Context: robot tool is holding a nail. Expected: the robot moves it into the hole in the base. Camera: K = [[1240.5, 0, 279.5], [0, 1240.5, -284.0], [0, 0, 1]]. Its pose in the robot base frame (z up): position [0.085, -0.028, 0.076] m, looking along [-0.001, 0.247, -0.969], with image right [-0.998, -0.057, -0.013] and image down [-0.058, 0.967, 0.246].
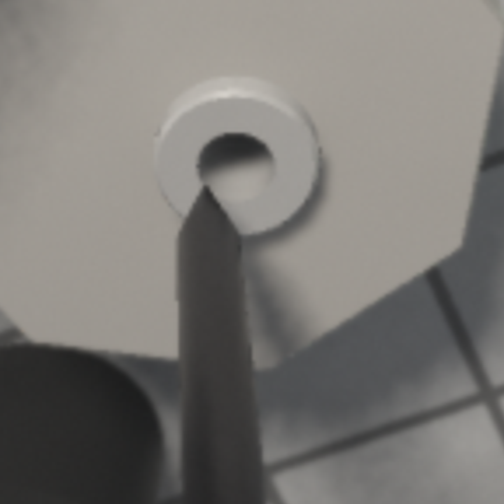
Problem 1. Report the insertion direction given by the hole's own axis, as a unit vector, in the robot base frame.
[0.00, 0.00, -1.00]
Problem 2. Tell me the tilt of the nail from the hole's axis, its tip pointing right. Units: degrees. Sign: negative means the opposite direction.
-6
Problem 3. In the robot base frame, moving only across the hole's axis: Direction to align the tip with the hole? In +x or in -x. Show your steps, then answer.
Move right ≈ 2.3 mm, along [-1.00, 0.04, 0.00]
Move away from the camera ≈ -0.6 mm, along [0.04, 1.00, 0.00]
x: 2.3 × -1.0 + -0.6 × 0.04 = -2.3 mm
Answer: -x
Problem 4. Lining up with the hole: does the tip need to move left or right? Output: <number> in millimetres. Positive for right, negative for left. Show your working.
Tip at (205, 189), hole at (236, 166)
Gap along the axis ≈ 2.5 mm
Pushed straight in, it lands at (207, 170)
Its miss has a component of 28.2 px left
Scale that way ≈ 12.34 px/mm
Offset = 28.2 / 12.34 = 2.3 mm
Answer: 2.3
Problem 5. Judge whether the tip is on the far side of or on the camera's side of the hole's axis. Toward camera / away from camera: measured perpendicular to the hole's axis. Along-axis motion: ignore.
far side
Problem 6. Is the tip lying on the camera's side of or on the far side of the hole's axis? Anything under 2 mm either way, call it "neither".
neither
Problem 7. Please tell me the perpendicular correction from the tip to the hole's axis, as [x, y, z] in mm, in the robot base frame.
[-2.3, -0.5, 0.0]
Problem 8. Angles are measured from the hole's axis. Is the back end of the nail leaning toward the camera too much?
Yes
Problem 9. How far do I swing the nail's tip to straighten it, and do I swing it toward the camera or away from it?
5°, toward the camera
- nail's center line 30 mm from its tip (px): (223, 487)
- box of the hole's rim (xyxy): [197, 132, 274, 200]
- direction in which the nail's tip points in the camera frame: [-0.09, -0.18, 0.98]
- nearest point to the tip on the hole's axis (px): (234, 185)
